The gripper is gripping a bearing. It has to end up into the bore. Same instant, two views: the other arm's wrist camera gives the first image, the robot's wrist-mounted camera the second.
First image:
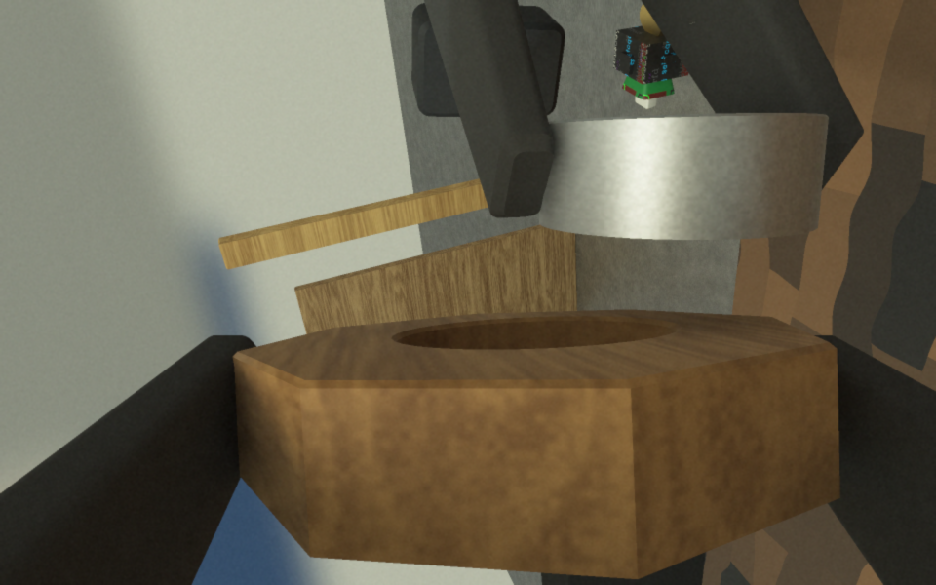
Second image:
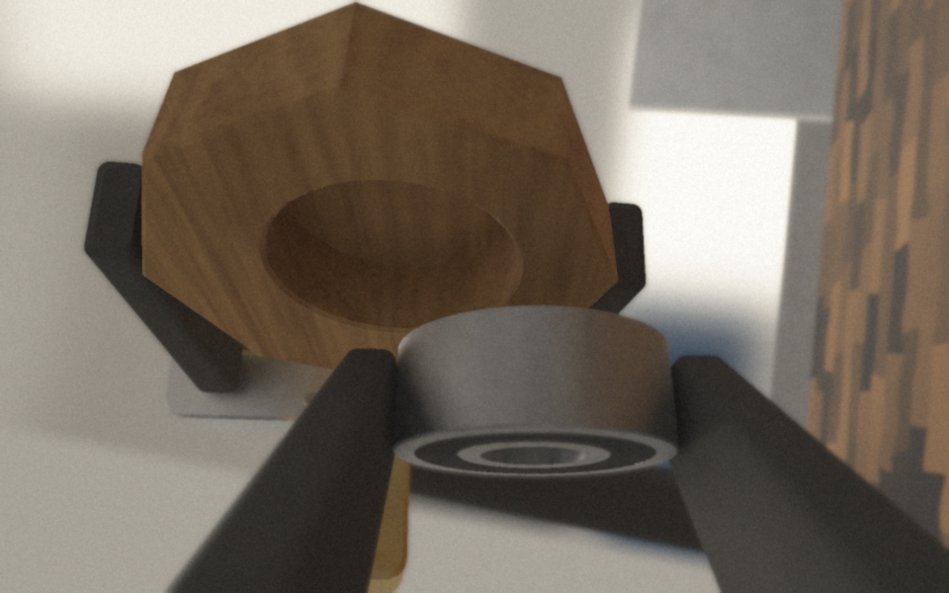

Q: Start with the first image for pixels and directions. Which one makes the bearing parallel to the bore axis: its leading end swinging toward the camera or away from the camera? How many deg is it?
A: toward, 9.1°
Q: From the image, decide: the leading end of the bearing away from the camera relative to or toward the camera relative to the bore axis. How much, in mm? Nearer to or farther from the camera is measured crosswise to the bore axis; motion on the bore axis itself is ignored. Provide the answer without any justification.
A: away, 6.6 mm
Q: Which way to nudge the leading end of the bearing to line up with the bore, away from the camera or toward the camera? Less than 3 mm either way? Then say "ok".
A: toward
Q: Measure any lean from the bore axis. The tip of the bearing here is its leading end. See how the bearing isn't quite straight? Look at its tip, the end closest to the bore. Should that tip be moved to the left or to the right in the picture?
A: Right
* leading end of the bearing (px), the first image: (670, 222)
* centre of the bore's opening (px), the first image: (533, 329)
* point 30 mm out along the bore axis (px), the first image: (523, 113)
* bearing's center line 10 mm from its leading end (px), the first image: (673, 150)
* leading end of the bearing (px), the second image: (531, 355)
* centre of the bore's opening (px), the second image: (393, 268)
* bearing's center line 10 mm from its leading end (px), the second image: (532, 425)
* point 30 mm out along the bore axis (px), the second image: (374, 460)
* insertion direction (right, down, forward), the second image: [0.02, -0.84, 0.54]
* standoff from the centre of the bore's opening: 14.2 mm
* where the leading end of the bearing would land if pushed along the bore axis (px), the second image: (528, 273)
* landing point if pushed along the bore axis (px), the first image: (673, 320)
